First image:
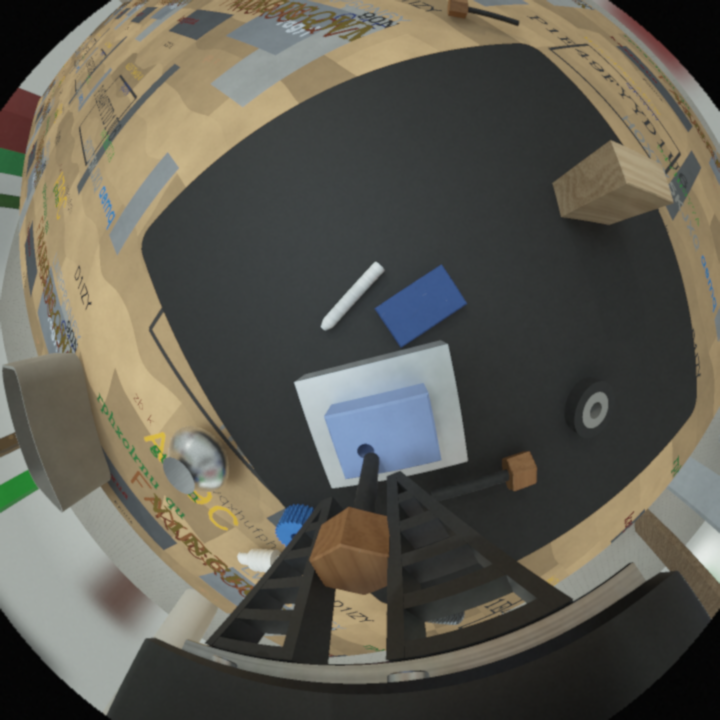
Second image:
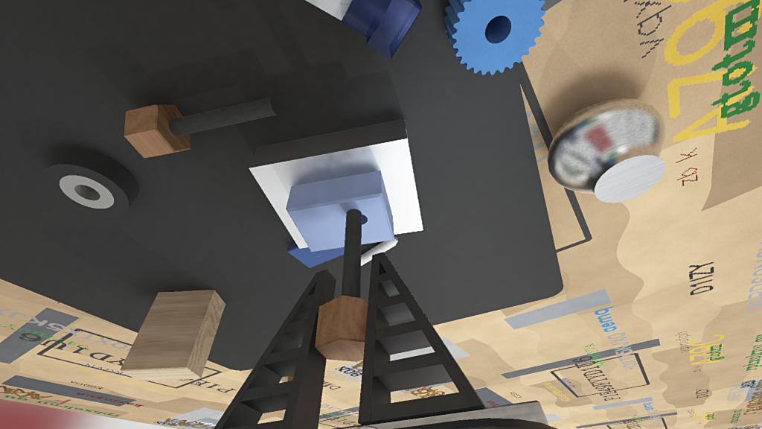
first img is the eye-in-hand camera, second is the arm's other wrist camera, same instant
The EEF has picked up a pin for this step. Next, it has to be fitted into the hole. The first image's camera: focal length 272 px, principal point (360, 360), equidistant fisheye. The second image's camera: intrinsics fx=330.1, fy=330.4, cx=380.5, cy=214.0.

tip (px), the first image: (371, 459)
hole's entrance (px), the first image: (365, 451)
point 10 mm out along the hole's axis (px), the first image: (363, 464)
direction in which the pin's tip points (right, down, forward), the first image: [0.11, -0.14, 0.98]
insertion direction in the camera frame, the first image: [0.10, -0.17, 0.98]
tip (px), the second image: (354, 214)
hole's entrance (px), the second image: (359, 219)
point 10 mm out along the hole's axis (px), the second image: (359, 237)
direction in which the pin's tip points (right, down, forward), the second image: [-0.02, -0.75, 0.67]
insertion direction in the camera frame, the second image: [-0.02, -0.73, 0.69]
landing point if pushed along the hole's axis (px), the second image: (354, 213)
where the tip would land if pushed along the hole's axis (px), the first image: (371, 459)

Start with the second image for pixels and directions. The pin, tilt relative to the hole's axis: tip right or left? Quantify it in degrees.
0 deg

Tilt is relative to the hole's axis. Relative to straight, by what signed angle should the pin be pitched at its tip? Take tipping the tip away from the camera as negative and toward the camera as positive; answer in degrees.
-2°

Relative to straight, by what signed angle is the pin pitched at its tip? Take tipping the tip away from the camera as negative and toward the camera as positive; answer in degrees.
+2°

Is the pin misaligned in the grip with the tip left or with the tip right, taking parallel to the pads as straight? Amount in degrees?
1 deg right

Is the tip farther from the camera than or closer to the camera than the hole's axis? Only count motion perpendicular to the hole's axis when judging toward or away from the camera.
closer

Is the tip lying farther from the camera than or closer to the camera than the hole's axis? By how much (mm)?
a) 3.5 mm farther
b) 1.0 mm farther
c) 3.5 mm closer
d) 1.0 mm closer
c
